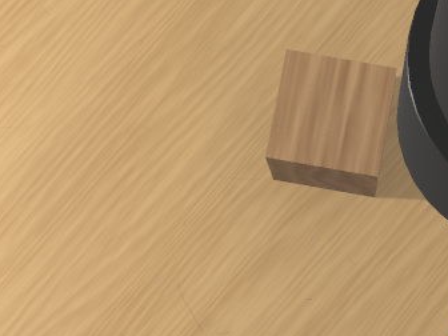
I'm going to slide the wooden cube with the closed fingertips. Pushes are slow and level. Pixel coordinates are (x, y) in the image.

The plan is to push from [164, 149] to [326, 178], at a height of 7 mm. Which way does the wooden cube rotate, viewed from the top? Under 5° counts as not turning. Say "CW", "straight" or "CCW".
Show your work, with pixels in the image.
In the image, it goes mostly right.
The center of mass is at [332, 126]. Projected to the push's height, it's at [333, 135].
The push's line passes below the center of mass.
Pushing right, below the center of mass, turns it counterclockwise.
Answer: CCW
